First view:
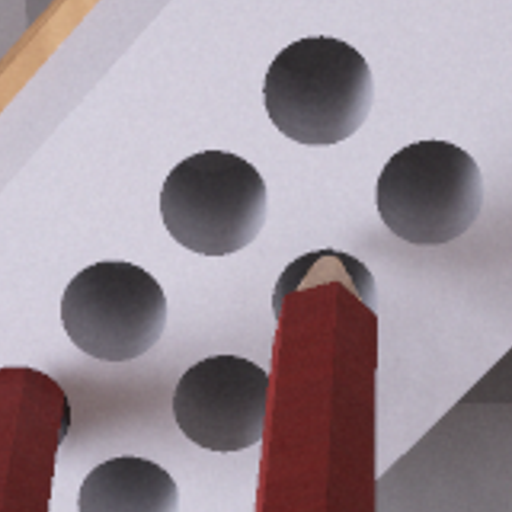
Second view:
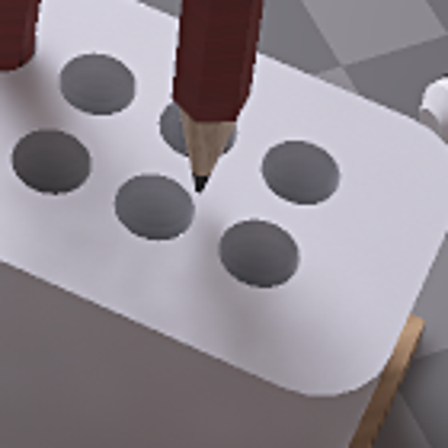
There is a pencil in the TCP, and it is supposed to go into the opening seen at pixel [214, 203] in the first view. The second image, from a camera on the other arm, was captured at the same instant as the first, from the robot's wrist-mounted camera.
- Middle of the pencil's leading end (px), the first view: [329, 252]
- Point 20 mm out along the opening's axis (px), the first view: [216, 271]
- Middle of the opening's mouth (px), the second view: [198, 127]
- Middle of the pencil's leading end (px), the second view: [199, 190]
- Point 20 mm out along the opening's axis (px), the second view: [225, 30]
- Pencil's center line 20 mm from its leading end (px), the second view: [212, 85]
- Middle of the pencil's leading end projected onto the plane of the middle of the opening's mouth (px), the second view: [196, 200]
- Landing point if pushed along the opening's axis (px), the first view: [328, 245]

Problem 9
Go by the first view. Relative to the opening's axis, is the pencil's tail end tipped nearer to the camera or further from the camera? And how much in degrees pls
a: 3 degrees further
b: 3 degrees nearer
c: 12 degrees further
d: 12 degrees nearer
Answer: a

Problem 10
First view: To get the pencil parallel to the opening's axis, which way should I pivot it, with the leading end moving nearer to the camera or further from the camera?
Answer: Further

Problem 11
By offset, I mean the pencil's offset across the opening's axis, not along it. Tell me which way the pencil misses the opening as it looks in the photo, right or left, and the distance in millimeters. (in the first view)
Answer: Right, 10 millimeters

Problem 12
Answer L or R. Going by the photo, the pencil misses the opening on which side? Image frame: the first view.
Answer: R

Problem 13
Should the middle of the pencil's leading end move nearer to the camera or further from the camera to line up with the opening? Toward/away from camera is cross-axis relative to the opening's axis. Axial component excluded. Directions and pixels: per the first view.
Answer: Nearer

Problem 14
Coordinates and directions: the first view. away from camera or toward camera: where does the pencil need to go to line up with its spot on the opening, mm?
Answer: toward camera, 5 mm

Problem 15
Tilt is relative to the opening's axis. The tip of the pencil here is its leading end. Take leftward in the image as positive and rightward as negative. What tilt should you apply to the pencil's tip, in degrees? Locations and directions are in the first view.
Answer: 5°

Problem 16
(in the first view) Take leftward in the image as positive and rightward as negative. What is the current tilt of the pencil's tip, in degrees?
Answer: -5°
